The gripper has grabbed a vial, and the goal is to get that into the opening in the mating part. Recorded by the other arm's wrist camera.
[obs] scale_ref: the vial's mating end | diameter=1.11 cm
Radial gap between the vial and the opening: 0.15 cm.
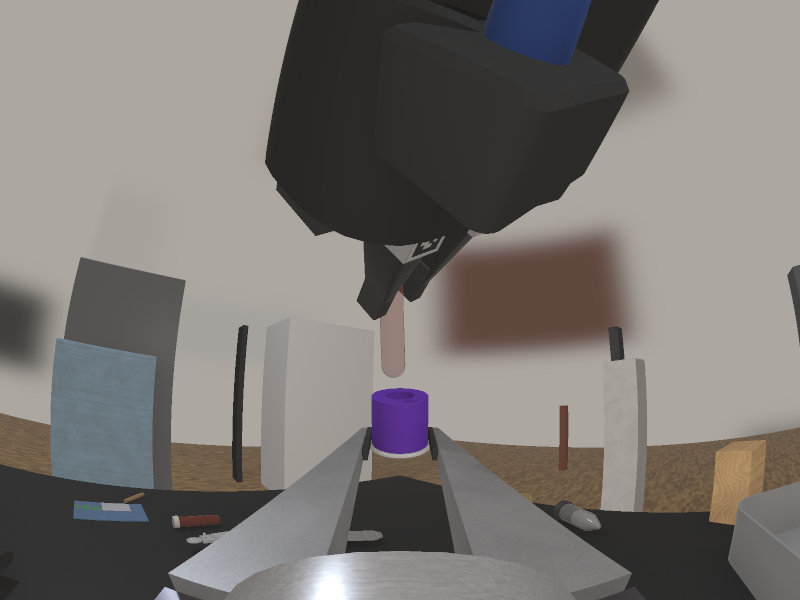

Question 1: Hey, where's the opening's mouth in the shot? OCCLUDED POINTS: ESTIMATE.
(400, 395)
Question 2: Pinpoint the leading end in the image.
(393, 377)
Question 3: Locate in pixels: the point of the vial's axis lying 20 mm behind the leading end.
(392, 334)
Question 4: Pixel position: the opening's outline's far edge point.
(399, 391)
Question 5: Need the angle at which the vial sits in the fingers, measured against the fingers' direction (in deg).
52
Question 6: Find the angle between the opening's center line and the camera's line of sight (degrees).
74
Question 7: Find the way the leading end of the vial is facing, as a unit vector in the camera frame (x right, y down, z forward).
[0.03, 1.00, -0.02]
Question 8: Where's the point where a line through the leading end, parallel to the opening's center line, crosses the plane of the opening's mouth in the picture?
(393, 397)
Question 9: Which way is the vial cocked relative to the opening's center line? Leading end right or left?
Right
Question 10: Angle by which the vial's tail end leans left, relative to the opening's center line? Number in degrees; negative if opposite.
2
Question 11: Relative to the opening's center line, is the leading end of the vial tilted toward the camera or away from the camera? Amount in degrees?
1° toward
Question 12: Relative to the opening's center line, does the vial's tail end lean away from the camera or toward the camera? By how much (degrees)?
1° away
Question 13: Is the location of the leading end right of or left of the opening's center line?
Left
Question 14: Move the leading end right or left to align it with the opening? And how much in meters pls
0.003 m right
